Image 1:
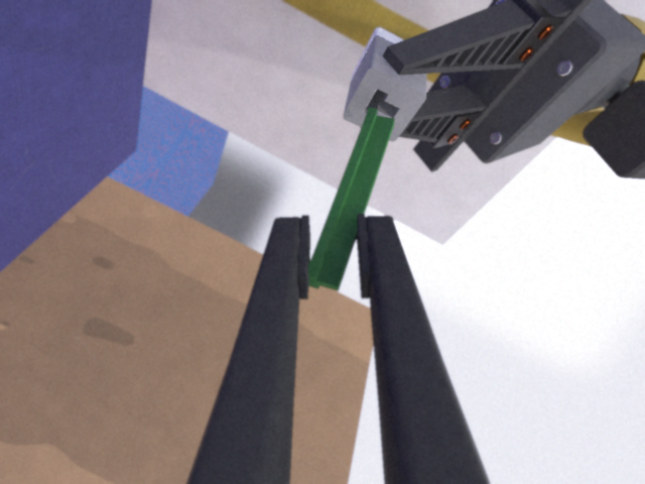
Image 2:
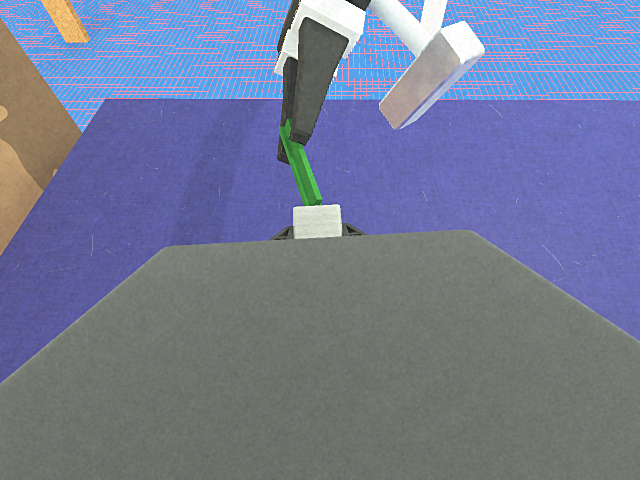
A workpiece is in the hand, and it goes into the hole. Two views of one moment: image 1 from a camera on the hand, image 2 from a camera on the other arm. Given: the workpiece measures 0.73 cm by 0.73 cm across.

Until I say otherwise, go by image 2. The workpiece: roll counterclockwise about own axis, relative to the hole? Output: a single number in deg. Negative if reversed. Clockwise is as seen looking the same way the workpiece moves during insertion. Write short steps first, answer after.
Across its tip, its midline runs from (308, 205) to (324, 205)
Matched to the hole, that would run from (307, 207) to (324, 203)
So it's rolled about 25° counterclockwise
So: +25
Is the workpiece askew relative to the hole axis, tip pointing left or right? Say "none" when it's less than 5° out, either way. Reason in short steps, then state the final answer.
Tip at (316, 205)
50 mm back along its center line: (288, 126)
If it were straight, that would be at (311, 116)
The difference has a component of 23.9 px left
At about 2.1 px/mm, that's 23.9 / 2.1 = 11.4 mm
Its rear end leans asin(11.4 / 50) = 13° that way, so its tip points right
So: right
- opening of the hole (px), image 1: (383, 107)
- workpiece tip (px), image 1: (381, 119)
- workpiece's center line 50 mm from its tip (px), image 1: (324, 280)
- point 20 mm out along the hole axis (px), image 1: (377, 152)
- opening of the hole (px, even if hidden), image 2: (317, 217)
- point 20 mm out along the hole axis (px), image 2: (314, 177)
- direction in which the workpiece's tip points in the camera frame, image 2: [0.28, 0.81, -0.52]
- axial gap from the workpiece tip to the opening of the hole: 5.9 mm
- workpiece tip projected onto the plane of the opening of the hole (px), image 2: (317, 217)
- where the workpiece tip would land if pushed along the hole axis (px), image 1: (383, 107)
